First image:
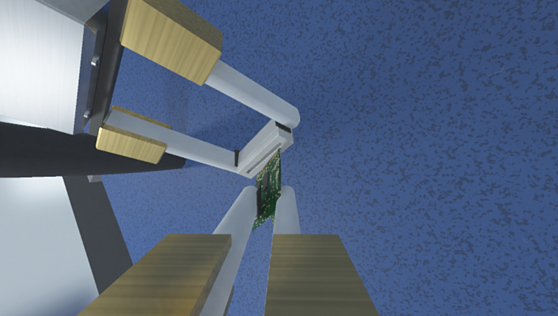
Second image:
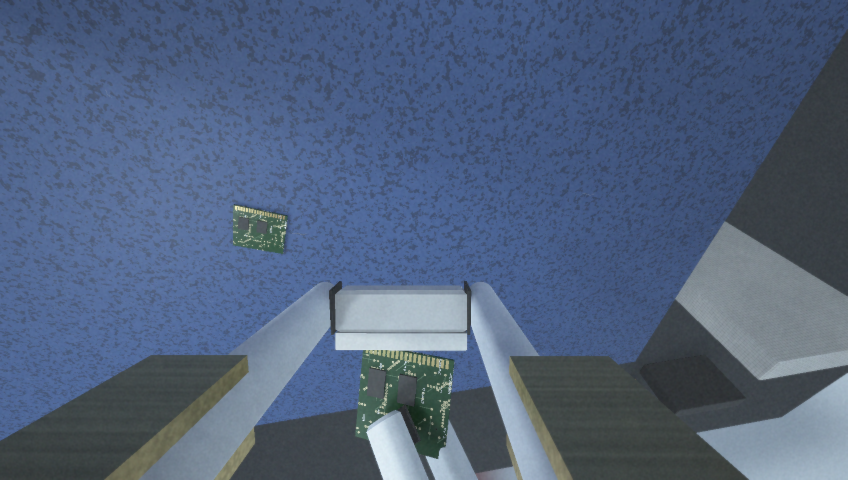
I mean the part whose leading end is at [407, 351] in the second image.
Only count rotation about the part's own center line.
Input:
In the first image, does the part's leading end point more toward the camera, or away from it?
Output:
Away
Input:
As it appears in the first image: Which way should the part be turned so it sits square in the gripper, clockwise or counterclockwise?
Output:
Counterclockwise
